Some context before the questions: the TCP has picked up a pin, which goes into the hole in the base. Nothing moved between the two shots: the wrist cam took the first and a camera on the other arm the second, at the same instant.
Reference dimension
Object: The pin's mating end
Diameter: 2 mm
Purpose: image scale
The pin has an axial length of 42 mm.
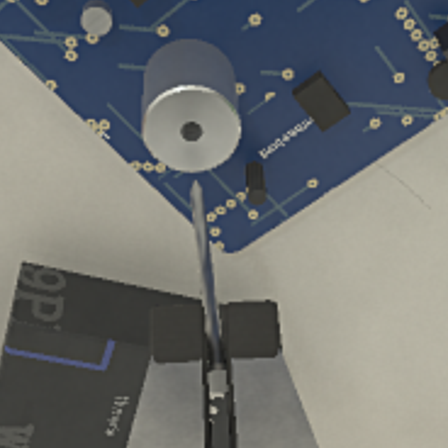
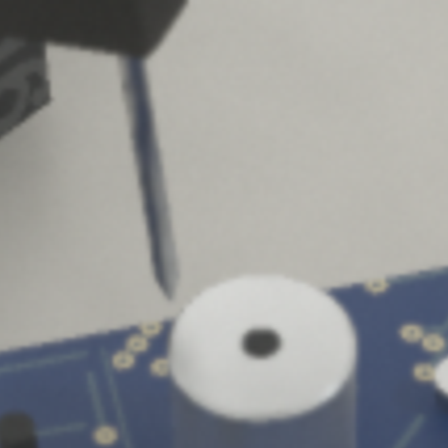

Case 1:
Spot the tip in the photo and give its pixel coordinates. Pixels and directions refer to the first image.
(195, 180)

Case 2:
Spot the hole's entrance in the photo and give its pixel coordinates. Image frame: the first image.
(191, 131)

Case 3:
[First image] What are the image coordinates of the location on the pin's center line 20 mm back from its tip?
(205, 266)

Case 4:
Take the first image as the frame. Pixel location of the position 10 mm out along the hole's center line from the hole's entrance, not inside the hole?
(193, 169)

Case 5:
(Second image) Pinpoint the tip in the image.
(171, 301)

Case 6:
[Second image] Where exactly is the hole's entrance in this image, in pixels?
(261, 342)

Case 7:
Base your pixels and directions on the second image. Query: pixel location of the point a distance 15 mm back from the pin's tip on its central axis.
(148, 163)

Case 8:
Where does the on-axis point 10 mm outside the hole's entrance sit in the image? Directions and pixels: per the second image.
(257, 252)

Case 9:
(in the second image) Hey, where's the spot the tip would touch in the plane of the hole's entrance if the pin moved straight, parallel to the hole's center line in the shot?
(172, 315)

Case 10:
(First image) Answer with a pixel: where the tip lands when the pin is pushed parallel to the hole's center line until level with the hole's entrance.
(195, 174)

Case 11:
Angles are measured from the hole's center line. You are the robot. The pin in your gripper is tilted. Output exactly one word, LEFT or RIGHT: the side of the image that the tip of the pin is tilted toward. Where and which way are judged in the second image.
RIGHT

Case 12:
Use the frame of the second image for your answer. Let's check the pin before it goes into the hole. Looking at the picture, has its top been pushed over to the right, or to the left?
Left

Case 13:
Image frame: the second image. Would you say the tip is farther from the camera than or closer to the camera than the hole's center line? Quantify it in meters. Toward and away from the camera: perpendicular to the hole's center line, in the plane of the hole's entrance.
0.0033 m farther

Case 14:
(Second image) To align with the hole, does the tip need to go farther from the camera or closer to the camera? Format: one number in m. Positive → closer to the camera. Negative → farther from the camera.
0.0033

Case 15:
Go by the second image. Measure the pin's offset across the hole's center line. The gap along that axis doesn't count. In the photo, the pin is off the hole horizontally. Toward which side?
The left side

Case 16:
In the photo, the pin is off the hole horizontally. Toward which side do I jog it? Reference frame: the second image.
The right side

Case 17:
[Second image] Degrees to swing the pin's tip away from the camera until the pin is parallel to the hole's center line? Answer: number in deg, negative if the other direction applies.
-1

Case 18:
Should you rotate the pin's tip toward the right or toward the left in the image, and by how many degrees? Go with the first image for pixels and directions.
Toward the right, 3°

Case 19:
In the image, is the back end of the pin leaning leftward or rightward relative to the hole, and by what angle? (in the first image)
Rightward, 3°

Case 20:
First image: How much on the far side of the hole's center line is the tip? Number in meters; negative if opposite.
0.0075

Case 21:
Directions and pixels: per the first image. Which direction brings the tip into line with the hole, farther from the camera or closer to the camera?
Closer
